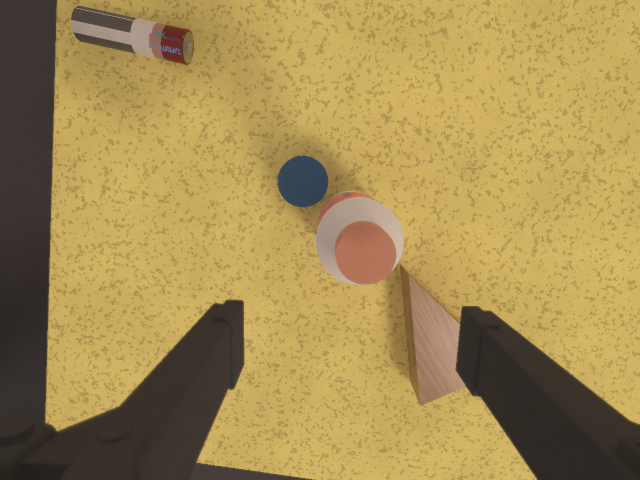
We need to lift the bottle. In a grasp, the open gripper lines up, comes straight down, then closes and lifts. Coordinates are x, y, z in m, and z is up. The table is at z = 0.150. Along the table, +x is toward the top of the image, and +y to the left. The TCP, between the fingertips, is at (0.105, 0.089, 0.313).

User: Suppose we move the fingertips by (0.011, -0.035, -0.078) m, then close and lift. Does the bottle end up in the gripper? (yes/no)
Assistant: no

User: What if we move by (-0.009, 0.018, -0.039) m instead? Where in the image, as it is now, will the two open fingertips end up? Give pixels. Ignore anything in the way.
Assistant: (221, 315) and (382, 319)
